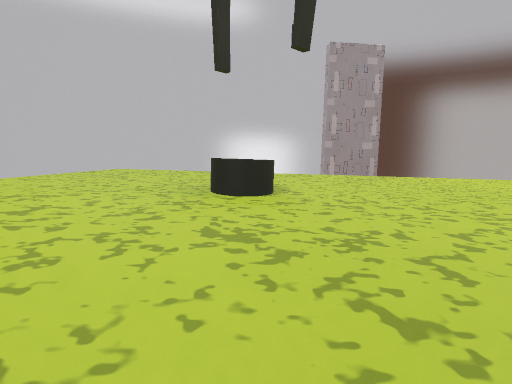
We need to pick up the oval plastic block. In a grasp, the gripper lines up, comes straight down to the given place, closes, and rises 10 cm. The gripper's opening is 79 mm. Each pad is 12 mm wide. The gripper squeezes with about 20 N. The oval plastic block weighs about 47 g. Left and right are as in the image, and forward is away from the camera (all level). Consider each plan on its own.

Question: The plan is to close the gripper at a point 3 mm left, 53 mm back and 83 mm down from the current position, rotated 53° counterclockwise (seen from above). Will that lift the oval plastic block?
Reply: Yes

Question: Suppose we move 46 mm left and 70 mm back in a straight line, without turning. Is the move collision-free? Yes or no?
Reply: Yes

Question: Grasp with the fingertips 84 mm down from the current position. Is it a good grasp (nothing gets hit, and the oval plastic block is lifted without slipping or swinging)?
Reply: No.

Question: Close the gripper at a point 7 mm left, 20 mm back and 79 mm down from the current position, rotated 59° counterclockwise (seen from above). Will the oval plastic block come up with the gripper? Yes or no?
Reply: Yes

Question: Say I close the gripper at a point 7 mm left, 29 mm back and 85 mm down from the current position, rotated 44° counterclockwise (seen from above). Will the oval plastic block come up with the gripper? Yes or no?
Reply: Yes

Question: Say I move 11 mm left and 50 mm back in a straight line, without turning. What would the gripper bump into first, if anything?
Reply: Nothing

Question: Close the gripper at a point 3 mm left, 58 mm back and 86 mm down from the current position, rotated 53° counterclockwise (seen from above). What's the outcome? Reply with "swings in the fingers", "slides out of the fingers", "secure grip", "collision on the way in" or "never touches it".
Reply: secure grip

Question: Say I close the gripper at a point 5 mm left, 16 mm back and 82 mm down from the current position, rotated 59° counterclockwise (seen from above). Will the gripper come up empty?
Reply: No.

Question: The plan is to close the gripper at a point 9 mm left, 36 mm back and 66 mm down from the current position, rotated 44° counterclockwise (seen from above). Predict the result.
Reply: The fingers miss it, and close on air.

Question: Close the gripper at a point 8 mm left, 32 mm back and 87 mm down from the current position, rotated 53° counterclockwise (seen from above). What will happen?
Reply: It's held firmly, and lifts cleanly.
